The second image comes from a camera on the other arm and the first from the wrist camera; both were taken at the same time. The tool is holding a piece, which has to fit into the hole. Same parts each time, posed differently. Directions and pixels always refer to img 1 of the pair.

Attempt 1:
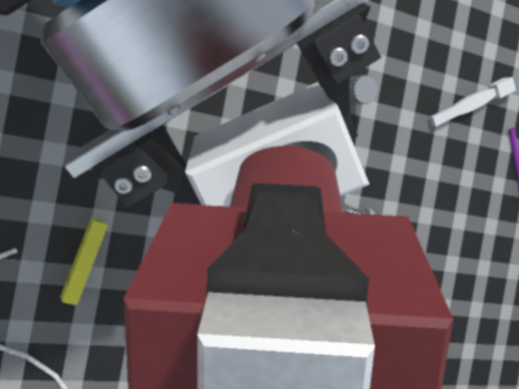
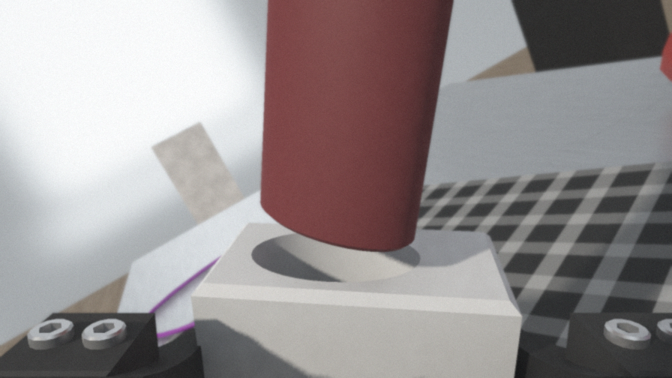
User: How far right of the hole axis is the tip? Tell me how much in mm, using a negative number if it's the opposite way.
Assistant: -0.9
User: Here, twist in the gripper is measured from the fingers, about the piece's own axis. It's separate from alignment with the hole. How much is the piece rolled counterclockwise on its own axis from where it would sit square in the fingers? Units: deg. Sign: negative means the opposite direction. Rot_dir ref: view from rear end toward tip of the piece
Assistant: 0
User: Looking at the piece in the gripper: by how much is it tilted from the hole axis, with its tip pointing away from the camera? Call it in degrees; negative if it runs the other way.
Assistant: -1
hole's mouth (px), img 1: (290, 174)
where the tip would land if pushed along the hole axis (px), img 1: (285, 165)

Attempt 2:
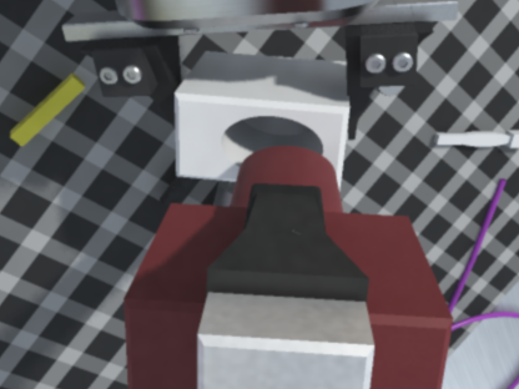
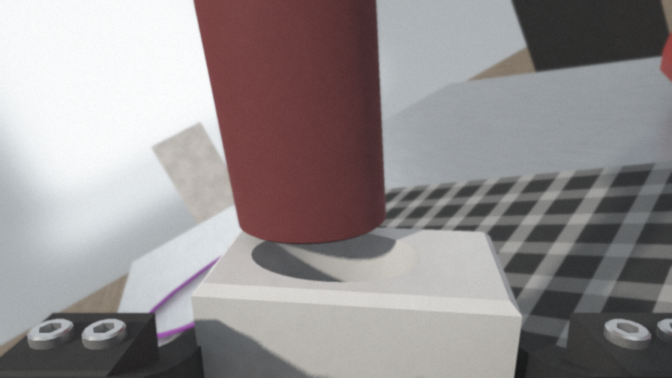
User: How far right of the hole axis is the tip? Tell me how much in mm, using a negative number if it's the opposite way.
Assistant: 6.9
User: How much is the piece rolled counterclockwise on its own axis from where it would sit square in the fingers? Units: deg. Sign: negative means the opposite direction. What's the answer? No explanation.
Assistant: 0
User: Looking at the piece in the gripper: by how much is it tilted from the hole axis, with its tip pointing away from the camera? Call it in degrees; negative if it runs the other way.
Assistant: 7
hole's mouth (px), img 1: (271, 146)
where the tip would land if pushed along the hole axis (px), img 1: (288, 168)

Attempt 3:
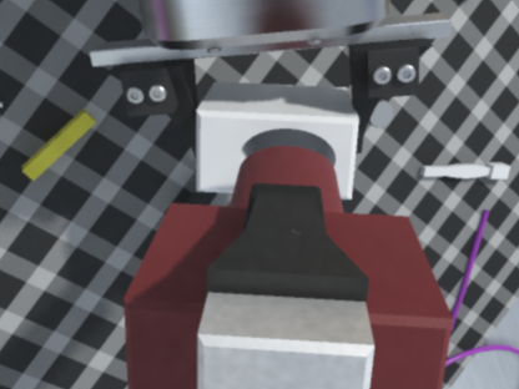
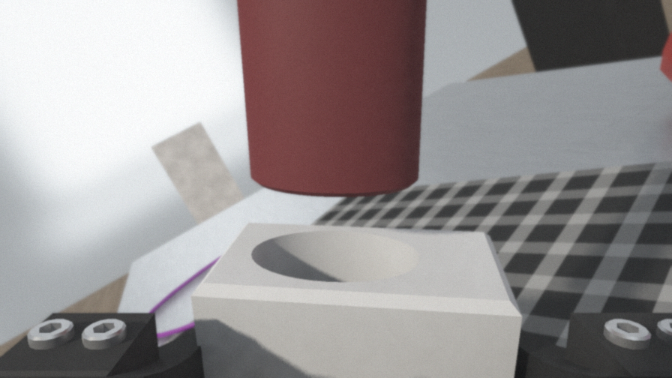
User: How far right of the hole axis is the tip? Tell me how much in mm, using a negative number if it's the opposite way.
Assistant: 0.0
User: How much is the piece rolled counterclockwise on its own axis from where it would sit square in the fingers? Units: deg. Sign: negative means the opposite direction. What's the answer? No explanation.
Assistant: 0
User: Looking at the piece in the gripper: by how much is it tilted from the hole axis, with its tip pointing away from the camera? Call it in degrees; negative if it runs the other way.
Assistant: 0
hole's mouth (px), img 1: (287, 158)
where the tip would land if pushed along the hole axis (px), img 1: (287, 158)

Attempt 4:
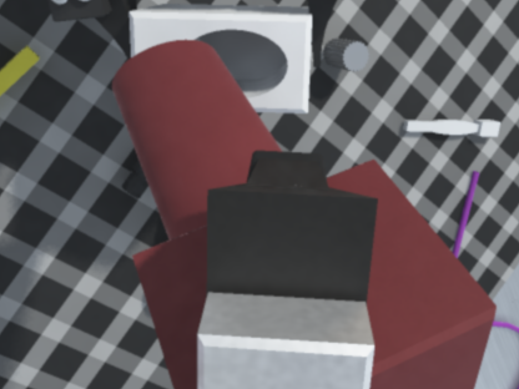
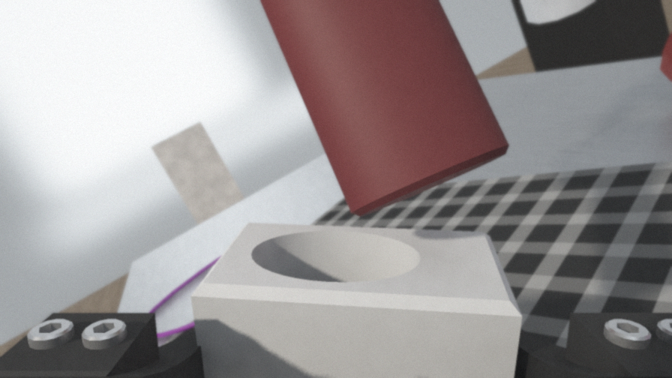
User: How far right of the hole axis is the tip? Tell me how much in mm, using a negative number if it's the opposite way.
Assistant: -18.9
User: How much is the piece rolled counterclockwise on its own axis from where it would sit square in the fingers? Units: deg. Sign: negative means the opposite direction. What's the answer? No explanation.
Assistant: 19
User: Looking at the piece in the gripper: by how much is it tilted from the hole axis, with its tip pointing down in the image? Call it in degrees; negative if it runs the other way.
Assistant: -22
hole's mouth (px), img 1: (233, 64)
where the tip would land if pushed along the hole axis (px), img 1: (175, 63)
